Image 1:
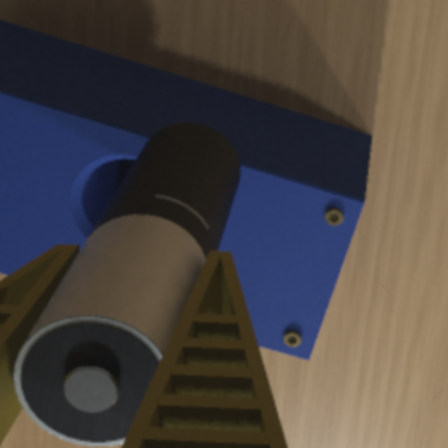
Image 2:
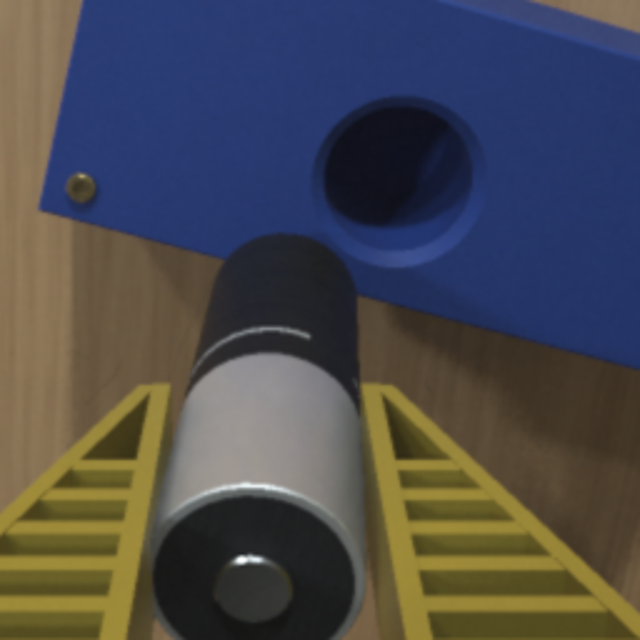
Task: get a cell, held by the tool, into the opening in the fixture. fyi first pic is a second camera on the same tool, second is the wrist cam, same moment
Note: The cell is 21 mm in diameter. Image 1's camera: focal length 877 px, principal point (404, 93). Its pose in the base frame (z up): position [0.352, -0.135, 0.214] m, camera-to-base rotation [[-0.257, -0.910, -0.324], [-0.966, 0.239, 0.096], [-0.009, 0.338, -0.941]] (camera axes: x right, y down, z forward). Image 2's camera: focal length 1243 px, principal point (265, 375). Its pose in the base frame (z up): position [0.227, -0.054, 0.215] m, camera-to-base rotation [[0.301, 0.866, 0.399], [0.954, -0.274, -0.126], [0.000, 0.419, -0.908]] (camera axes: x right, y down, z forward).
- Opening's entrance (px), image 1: (127, 207)
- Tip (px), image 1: (190, 168)
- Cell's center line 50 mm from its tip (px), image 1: (130, 301)
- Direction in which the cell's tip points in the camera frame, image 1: [-0.05, -0.33, 0.94]
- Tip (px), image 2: (284, 301)
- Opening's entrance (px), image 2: (399, 184)
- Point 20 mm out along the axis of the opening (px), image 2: (414, 226)
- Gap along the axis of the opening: 9.5 mm
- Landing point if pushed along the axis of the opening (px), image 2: (283, 278)
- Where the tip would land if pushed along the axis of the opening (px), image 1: (200, 150)

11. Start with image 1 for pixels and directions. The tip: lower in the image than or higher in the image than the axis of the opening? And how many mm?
Higher, 13.8 mm

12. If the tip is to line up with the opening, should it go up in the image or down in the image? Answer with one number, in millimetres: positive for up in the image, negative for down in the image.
-13.8

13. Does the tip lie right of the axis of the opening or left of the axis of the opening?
Right

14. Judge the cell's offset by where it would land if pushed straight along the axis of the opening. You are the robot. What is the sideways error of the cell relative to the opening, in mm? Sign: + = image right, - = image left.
+17.5 mm

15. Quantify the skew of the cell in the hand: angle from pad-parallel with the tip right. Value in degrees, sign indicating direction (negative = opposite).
-3
